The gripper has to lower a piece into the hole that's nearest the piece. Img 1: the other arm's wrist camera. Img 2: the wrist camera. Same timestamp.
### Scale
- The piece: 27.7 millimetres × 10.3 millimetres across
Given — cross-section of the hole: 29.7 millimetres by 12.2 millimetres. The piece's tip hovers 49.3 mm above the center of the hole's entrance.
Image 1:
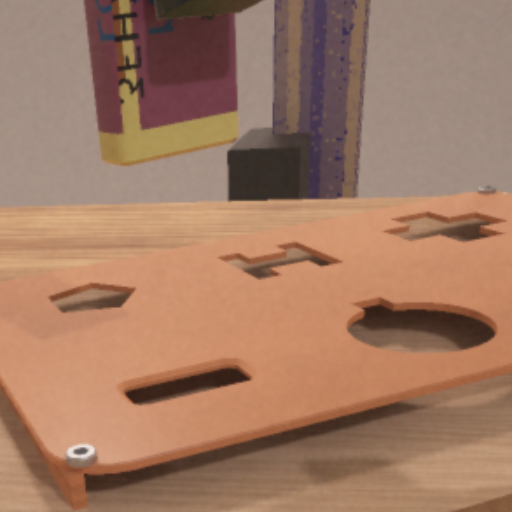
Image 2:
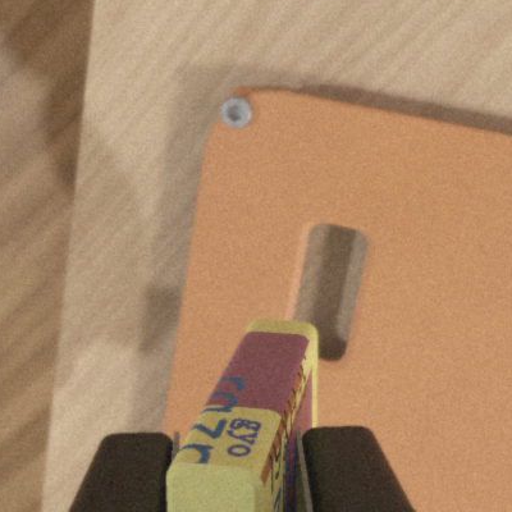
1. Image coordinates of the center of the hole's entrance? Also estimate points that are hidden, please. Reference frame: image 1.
(187,380)
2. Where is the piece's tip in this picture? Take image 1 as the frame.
(171,152)
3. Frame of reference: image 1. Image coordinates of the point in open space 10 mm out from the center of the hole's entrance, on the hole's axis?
(185,339)
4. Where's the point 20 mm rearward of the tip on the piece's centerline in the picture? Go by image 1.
(163,36)
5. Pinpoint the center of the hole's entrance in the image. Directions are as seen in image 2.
(326,295)
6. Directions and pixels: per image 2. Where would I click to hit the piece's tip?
(283,404)
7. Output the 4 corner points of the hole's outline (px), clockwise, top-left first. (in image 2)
(310,220), (370,233), (342,367), (285,353)
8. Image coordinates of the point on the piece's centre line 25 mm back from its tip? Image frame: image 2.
(248,497)
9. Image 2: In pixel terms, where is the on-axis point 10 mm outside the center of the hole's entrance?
(319,313)
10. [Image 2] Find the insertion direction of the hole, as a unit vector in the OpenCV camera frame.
[0.22, -0.26, 0.94]
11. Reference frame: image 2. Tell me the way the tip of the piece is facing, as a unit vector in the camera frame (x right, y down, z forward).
[0.21, -0.24, 0.95]
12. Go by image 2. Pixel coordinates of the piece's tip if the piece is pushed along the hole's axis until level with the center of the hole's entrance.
(328,290)
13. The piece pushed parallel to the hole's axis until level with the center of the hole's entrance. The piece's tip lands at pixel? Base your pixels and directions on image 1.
(182,381)
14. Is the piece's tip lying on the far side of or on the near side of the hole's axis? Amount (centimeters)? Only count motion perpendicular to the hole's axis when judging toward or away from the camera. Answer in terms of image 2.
near side, 0.12 cm
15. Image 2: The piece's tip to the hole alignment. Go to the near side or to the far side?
far side
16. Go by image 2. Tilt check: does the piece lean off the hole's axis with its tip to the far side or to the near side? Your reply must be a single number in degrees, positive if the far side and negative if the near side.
1
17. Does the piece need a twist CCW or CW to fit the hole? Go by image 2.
It needs a 10° twist CW.
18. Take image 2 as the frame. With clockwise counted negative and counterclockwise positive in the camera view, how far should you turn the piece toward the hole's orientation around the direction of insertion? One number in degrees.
-10°
